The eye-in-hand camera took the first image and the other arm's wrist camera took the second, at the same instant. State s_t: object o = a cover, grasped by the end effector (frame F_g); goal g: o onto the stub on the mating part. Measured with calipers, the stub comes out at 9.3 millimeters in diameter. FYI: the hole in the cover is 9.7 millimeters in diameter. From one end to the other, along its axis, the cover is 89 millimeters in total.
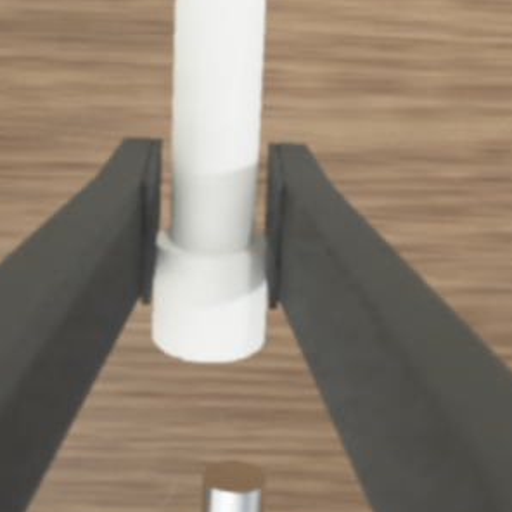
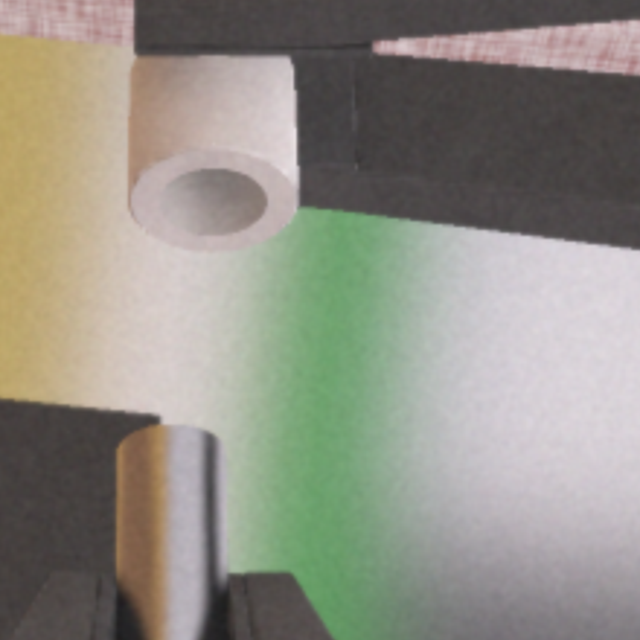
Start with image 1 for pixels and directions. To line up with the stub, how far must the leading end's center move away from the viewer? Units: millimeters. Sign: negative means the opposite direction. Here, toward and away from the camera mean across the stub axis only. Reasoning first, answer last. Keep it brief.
Image 1: leading end at (208, 338), stub at (234, 476)
Image 2: leading end at (213, 202), stub at (172, 452)
Let g be the gap along the axis, d the offset away from image 1's camera, and s the offset to the right in image 1
s ≈ -4.5 mm
In image 1 it looks 18.0 mm out along the axis: 0.86 g + 0.51 d + 0.01 s = 18.0
In image 2 it looks 3.7 mm across the axis (right is positive): -1.0 d + 0.01 s = 3.7
Solving: g = 23.2 mm, d = -3.7 mm
Final answer: 3.7
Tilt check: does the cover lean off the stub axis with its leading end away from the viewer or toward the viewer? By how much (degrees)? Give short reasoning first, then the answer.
If it were straight, the cover would be seen about 66° from end-on
It's seen about 65° from end-on
Its back end leans 66 - 65 = 1° toward the viewer, so its leading end points away from the viewer
Final answer: 1° away
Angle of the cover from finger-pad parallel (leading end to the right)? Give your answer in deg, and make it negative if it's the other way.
0
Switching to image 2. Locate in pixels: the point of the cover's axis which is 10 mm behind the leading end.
(212, 116)
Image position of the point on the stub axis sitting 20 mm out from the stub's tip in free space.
(172, 262)
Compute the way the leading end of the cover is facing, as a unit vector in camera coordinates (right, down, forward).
[0.00, 0.87, -0.49]
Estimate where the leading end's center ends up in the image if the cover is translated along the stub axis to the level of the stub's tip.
(216, 424)
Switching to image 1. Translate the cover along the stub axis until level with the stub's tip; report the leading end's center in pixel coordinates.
(202, 489)
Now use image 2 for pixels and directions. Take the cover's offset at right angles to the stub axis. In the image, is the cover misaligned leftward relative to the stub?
No
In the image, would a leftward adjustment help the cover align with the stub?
Yes
